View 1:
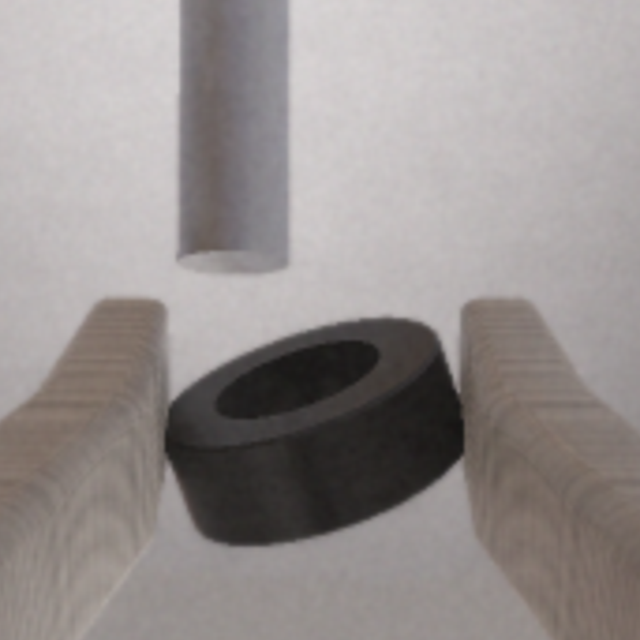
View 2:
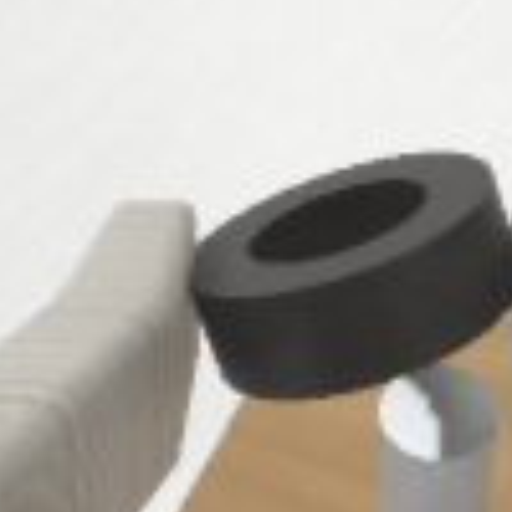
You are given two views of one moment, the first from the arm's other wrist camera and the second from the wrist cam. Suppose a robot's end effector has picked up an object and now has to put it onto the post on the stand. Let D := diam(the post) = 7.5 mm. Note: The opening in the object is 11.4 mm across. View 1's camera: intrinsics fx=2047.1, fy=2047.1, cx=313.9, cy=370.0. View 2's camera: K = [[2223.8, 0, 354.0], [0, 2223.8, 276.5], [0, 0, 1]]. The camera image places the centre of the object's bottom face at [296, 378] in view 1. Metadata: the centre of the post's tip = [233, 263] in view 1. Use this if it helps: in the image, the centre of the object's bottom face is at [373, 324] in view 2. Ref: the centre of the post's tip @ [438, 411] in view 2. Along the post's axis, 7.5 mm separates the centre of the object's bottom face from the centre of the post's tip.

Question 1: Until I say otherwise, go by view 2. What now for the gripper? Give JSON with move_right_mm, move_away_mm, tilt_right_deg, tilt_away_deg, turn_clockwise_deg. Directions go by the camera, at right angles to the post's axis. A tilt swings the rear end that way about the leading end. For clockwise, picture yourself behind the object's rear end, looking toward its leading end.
{"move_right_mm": 4.2, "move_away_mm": -0.9, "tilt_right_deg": 19, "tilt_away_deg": -29, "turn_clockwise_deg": 0}
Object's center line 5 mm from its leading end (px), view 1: [320, 446]
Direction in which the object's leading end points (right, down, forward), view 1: [-0.31, -0.89, -0.32]
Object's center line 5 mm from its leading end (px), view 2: [347, 250]
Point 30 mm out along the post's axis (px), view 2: [455, 75]
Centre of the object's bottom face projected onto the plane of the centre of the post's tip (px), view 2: [372, 397]
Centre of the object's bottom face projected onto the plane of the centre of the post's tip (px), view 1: [297, 267]
